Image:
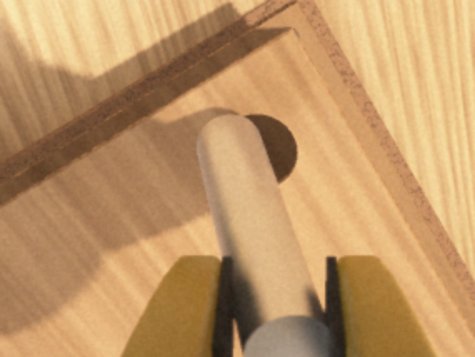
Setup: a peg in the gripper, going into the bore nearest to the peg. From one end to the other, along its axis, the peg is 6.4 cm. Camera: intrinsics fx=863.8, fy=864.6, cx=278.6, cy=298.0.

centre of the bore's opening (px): [258, 152]
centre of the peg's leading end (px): [229, 144]
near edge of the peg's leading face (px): [237, 115]
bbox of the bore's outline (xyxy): [218, 114, 297, 188]
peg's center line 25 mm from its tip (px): [247, 209]
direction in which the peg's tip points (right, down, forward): [-0.18, -0.59, 0.78]
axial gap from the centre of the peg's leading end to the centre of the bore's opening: 4.3 mm
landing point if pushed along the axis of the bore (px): [231, 136]
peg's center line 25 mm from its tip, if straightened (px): [212, 198]
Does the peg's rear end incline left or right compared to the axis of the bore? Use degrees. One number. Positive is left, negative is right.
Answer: -15
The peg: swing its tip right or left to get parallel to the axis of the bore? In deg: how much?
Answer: 15° right
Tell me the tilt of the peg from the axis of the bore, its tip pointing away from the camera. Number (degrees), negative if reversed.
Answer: -1
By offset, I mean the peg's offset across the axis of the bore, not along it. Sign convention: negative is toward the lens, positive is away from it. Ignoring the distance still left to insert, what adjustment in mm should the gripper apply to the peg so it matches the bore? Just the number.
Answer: 1.7
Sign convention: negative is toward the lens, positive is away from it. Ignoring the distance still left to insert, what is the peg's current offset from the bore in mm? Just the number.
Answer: -1.7
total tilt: 15°
